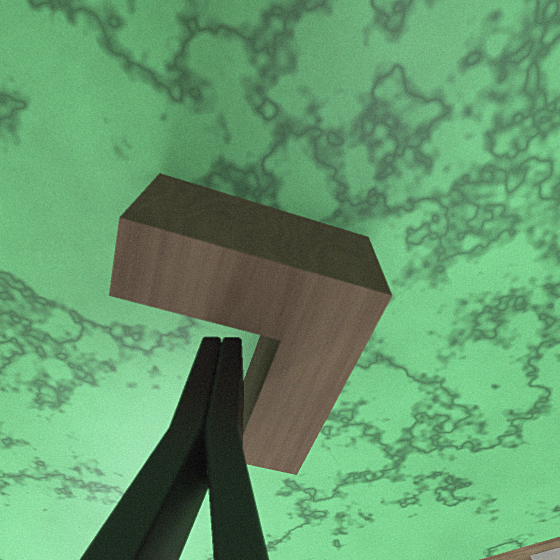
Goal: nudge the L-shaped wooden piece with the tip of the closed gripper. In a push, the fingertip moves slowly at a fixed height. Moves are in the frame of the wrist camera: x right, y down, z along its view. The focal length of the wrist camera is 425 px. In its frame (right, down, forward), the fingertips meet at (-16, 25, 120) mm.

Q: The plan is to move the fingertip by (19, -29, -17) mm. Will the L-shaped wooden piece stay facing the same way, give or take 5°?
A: No

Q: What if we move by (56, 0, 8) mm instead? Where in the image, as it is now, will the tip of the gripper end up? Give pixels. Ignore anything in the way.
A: (415, 362)
